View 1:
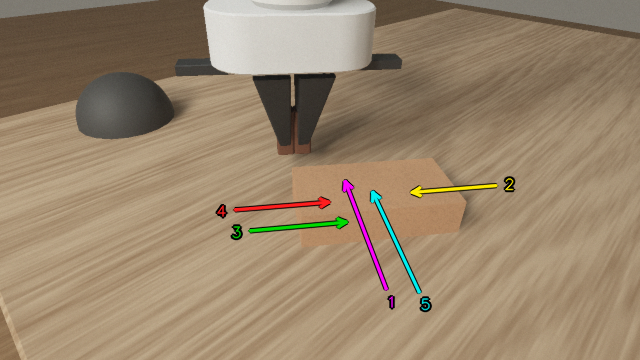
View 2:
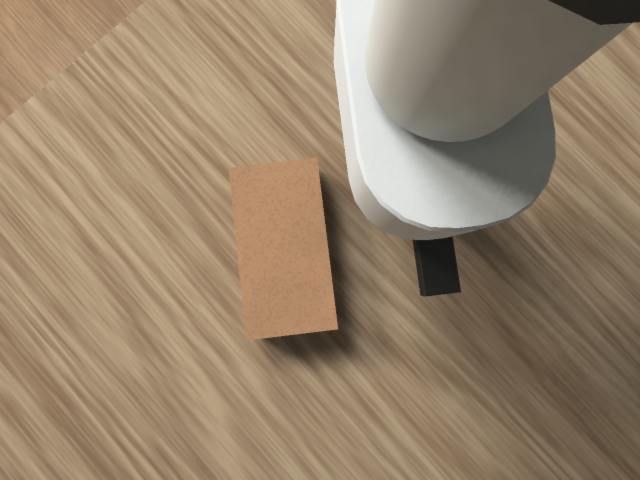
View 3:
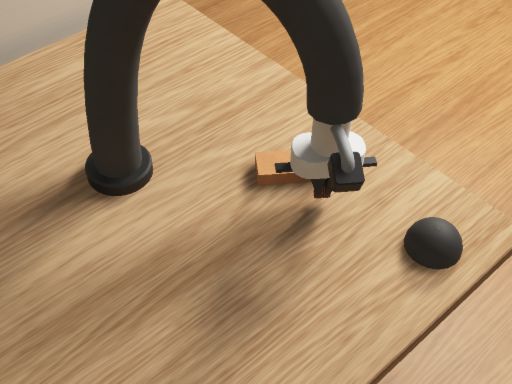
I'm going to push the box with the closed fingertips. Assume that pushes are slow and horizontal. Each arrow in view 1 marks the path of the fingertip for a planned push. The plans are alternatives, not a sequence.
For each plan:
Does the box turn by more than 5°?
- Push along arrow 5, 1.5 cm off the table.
No.
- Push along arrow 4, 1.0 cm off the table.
No.
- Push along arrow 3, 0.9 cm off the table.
Yes.
